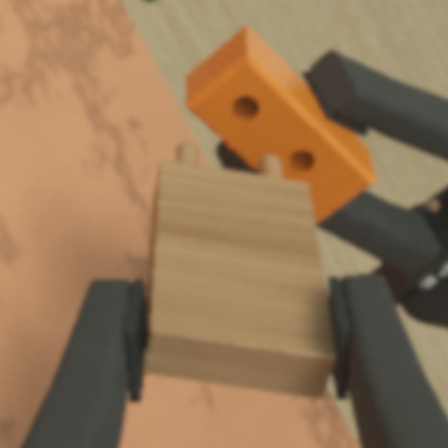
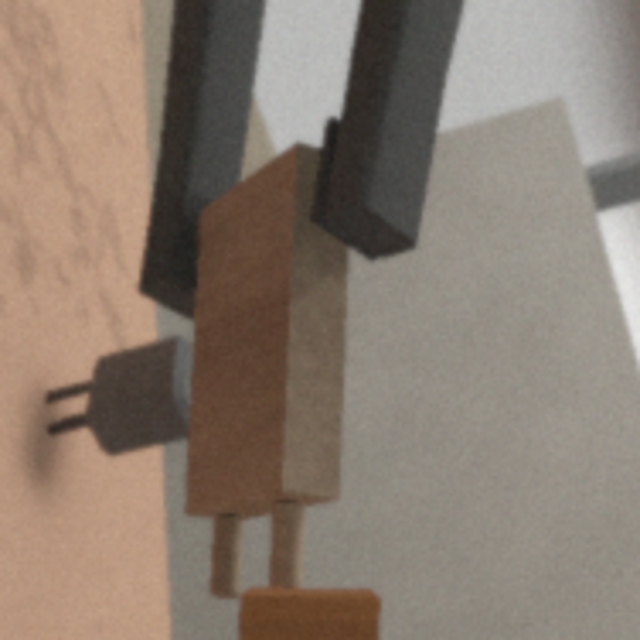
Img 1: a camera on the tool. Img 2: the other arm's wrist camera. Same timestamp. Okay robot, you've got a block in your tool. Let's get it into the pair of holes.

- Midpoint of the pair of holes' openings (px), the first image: (273, 135)
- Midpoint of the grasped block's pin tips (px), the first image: (228, 156)
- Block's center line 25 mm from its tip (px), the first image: (231, 218)
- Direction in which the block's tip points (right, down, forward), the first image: [0.00, -0.55, 0.83]
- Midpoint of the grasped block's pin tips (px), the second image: (253, 594)
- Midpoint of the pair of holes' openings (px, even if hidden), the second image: (319, 603)
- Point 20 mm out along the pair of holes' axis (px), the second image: (321, 478)
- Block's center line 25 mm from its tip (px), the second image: (260, 442)
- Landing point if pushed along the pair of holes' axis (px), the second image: (253, 603)
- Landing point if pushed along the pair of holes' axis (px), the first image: (228, 152)
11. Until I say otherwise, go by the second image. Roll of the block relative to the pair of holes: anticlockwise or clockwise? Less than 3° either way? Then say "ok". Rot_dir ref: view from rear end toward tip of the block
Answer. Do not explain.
Anticlockwise
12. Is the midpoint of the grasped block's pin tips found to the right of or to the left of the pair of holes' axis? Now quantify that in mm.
10.6 mm left
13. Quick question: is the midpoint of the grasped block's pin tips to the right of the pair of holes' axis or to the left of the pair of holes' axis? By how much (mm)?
10.6 mm left
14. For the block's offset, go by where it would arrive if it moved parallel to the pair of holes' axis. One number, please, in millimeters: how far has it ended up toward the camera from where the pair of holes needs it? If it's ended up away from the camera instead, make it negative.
-4.3 mm
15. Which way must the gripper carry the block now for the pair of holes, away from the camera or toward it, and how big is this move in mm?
Toward the camera, 4.3 mm.
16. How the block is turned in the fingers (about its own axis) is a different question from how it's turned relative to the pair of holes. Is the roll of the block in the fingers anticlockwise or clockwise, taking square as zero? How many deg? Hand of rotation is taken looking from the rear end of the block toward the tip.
13° clockwise
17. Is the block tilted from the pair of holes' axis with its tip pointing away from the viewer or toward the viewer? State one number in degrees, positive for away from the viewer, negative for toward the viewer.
0
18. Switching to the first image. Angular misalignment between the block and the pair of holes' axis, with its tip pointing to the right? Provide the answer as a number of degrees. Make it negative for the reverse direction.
-1
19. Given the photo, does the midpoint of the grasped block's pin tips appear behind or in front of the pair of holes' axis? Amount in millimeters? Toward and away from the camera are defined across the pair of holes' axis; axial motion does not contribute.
4.0 mm behind
